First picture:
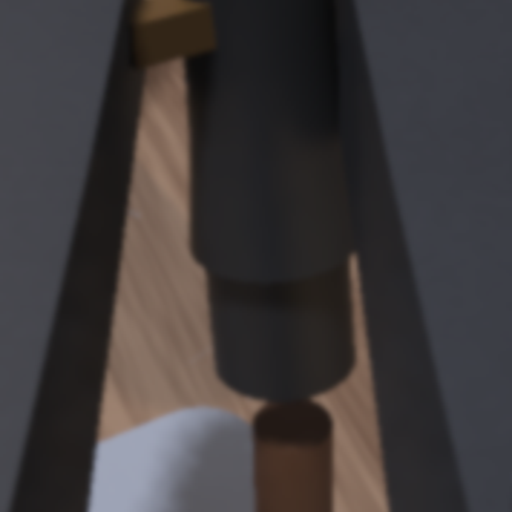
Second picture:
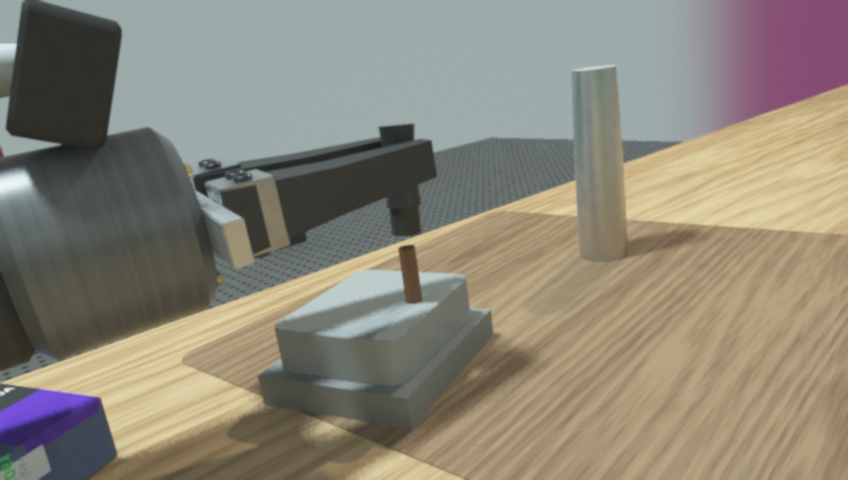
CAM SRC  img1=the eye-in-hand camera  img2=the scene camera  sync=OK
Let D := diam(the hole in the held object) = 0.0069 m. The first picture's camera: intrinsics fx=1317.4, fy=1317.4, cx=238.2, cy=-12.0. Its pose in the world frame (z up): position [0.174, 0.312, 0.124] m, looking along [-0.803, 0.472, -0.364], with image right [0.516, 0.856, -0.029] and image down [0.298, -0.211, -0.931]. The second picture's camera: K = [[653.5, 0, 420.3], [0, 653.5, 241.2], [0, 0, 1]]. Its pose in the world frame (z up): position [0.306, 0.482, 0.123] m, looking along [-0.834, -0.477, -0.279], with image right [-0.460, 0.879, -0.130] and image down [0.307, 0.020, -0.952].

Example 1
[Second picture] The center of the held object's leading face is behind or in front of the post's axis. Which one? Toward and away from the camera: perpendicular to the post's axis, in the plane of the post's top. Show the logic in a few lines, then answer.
The second picture: bottom at [406, 233], post at [406, 247]
The first picture: bottom at [285, 362], post at [292, 423]
Let g be the gap along the axis, d the offset away from the second picture's camera, and s the offset to the right in the second picture
s ≈ 0.8 mm
In the second picture it looks 5.1 mm out along the axis: 0.96 g + 0.28 d = 5.1
In the first picture it looks -0.5 mm across the axis (right is positive): -0.9 d + 0.44 s = -0.5
Solving: g = 5.0 mm, d = 0.9 mm
Final answer: Behind

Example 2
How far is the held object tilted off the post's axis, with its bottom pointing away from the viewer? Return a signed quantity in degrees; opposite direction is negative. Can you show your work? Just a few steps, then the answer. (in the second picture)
If it were straight, the held object would be seen about 75° from end-on
It's seen about 80° from end-on
Its rear end leans 80 - 75 = 5° away from the viewer, so its bottom points toward the viewer
Final answer: -5

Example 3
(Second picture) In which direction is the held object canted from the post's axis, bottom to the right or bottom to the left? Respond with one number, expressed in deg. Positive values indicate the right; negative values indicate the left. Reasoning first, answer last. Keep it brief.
Bottom at [406, 233]
30 mm back along its center line: [399, 154]
If it were straight, that would be at [395, 156]
The difference has a component of 3.7 px to the right
At about 2.7 px/mm, that's 3.7 / 2.7 = 1.4 mm
Its rear end leans asin(1.4 / 30) = 3° that way, so its bottom points to the left
Final answer: -3
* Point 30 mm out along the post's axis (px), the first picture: [286, 86]
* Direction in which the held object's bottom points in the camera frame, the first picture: [0.08, 0.95, 0.29]
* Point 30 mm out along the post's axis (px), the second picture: [395, 170]
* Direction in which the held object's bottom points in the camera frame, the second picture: [0.09, 0.98, 0.19]
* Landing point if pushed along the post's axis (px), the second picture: [408, 246]
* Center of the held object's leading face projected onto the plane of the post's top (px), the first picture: [286, 413]
